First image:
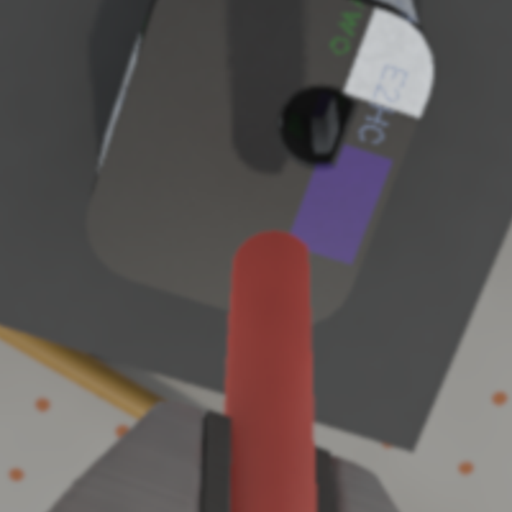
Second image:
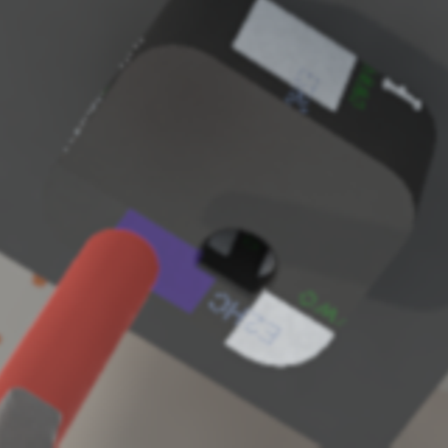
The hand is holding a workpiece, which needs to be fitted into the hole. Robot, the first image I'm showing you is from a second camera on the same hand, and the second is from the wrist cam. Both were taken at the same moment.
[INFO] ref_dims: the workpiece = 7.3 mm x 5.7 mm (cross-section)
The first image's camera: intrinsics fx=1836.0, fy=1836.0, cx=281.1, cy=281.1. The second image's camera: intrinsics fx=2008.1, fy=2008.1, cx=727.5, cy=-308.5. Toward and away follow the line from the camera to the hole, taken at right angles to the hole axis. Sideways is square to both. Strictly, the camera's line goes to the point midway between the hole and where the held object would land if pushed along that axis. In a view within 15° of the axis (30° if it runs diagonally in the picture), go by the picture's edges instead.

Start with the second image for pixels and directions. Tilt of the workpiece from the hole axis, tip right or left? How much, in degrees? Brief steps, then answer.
Tip at (120, 263)
20 mm back along its center line: (41, 389)
If it were straight, that would be at (50, 395)
The difference has a component of 10.8 px left
At about 12.2 px/mm, that's 10.8 / 12.2 = 0.9 mm
Its back end leans asin(0.9 / 20) = 3° that way, so its tip points right
Answer: right, 3 deg
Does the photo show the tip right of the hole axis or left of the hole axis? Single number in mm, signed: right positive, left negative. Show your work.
Tip at (120, 263), hole at (236, 265)
Gap along the axis ≈ 10.7 mm
Pushed straight in, it lands at (153, 203)
Its miss has a component of 102.3 px left
Scale that way ≈ 10.26 px/mm
Offset = 102.3 / 10.26 = 10.0 mm
Answer: -10.0
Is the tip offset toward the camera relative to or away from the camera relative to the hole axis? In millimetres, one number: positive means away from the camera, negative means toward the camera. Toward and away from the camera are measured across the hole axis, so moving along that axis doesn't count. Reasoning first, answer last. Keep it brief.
The second image: tip at (120, 263), hole at (236, 265)
The first image: tip at (274, 267), hole at (320, 127)
Let g be the gap along the axis, d the offset away from the second image's camera, and s the offset to the right in the second image
s ≈ -10.0 mm
In the second image it looks 3.5 mm out along the axis: 0.56 g + 0.82 d + 0.03 s = 3.5
In the first image it looks -5.4 mm across the axis (right is positive): 0.96 d + 0.28 s = -5.4
Solving: g = 10.8 mm, d = -2.7 mm
Answer: -2.7
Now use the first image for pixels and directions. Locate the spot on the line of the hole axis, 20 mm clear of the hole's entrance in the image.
(328, 204)
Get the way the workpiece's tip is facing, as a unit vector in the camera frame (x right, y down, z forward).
[0.00, -0.43, 0.90]
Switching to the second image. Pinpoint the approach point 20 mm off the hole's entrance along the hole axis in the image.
(183, 388)
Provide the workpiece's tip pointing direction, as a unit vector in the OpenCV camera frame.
[0.04, -0.25, 0.97]
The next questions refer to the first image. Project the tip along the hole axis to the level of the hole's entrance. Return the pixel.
(272, 223)
